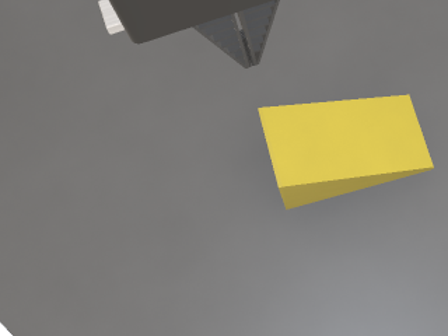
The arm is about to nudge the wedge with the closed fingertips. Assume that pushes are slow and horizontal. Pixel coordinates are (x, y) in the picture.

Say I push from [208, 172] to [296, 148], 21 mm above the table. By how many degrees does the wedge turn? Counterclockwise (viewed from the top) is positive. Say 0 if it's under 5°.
0
